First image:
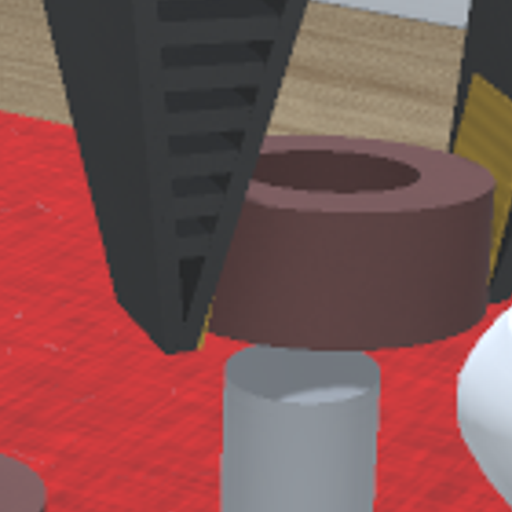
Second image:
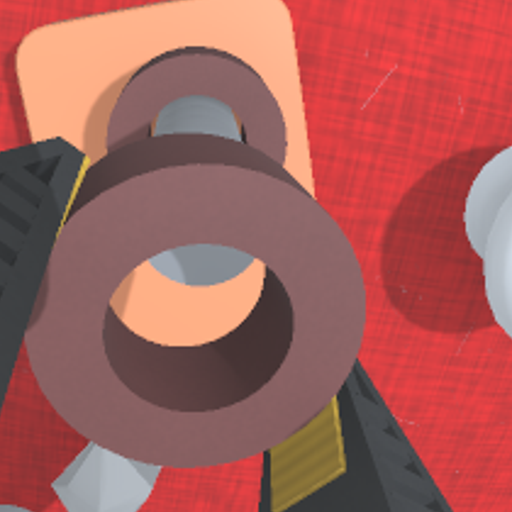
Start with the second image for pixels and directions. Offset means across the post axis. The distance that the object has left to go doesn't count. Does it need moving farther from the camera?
No.
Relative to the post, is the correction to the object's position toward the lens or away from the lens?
Toward the lens
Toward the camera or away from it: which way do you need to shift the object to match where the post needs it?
Toward
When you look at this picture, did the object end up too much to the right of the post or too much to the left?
left
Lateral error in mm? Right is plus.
-2.3 mm
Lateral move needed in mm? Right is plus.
2.3 mm
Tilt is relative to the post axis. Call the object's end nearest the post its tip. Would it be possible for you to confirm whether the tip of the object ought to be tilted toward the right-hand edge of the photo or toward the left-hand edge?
It ought to be tilted toward the right-hand edge.
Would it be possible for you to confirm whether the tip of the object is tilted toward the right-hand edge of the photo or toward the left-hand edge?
It is tilted toward the left-hand edge.
